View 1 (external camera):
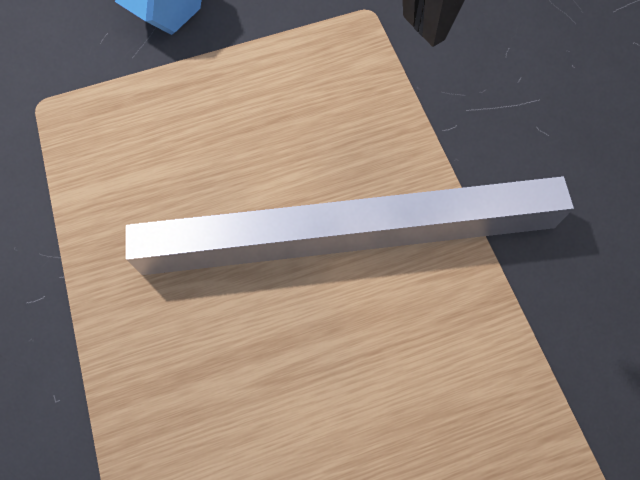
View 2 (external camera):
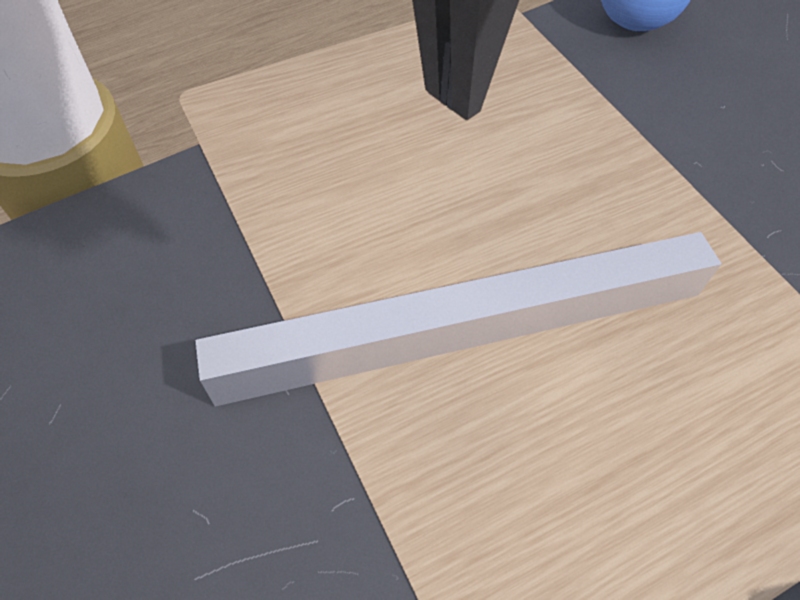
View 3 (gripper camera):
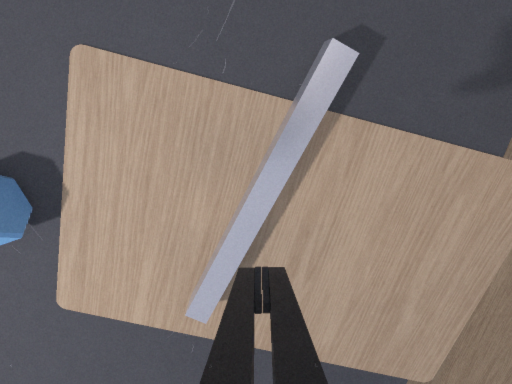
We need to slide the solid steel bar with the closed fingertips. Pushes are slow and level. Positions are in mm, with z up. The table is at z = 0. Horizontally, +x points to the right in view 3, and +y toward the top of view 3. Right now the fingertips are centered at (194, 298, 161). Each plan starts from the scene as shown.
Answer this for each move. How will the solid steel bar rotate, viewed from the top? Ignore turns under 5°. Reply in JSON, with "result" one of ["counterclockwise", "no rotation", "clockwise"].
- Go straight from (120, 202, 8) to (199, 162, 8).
{"result": "counterclockwise"}
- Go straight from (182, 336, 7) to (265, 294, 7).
{"result": "clockwise"}
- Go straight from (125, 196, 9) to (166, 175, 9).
{"result": "counterclockwise"}
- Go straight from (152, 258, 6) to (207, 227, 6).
{"result": "counterclockwise"}
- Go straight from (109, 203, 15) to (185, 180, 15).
{"result": "counterclockwise"}
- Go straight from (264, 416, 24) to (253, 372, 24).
{"result": "no rotation"}
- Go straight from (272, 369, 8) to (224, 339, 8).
{"result": "counterclockwise"}
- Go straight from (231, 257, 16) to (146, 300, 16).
{"result": "counterclockwise"}
